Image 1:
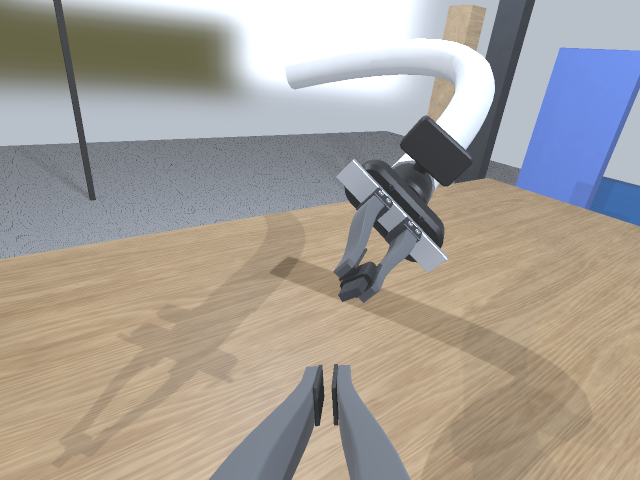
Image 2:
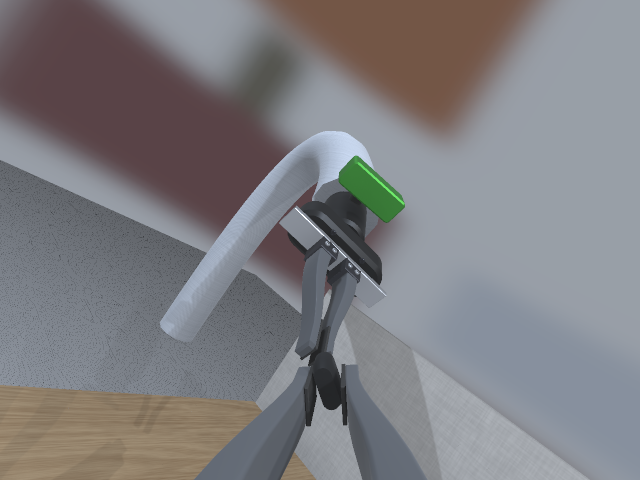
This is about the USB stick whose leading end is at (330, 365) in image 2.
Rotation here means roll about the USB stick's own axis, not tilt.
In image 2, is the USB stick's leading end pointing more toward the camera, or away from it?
away

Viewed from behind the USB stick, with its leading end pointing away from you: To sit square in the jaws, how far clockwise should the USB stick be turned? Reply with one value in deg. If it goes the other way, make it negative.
16

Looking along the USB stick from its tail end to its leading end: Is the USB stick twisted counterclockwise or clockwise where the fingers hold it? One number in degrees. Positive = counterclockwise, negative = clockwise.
16

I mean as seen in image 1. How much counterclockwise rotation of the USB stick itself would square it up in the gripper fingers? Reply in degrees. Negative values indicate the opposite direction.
16

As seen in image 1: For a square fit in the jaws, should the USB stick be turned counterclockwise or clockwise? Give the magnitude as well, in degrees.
16° counterclockwise
